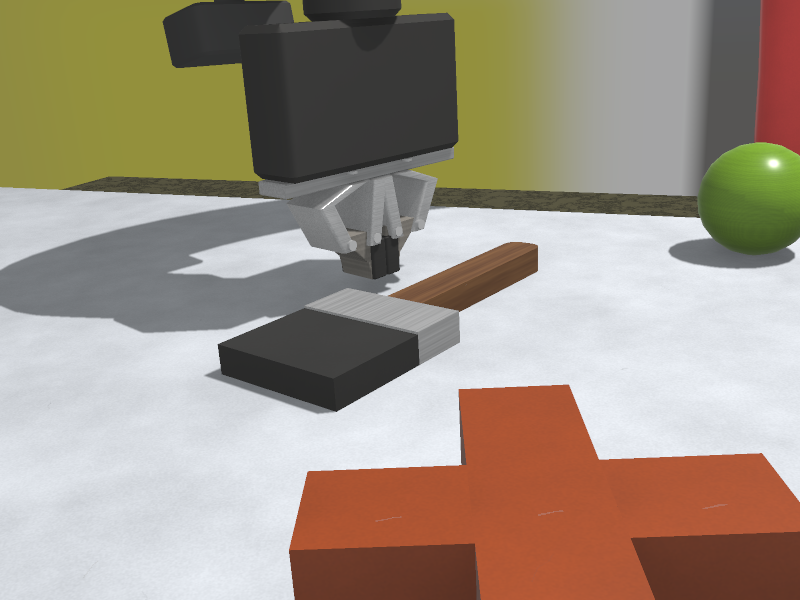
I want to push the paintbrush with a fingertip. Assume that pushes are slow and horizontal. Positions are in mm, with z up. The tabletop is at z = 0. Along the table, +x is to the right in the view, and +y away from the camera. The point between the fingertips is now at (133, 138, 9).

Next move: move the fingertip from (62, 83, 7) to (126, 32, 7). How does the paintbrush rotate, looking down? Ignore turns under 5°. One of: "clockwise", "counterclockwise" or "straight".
counterclockwise
